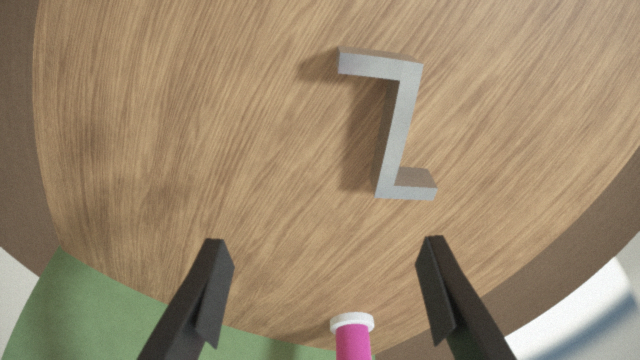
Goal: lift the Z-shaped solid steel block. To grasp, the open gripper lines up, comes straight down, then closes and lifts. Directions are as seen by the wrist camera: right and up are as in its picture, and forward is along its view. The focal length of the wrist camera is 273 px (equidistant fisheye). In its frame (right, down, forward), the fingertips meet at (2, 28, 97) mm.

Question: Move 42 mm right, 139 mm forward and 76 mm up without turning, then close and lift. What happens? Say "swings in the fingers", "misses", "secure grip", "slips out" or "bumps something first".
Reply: secure grip

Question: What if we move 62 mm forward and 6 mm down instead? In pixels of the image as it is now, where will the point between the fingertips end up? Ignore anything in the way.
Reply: (322, 237)

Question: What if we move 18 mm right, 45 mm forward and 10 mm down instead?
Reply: (356, 250)

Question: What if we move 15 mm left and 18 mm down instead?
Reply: (284, 298)

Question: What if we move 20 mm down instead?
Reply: (324, 305)
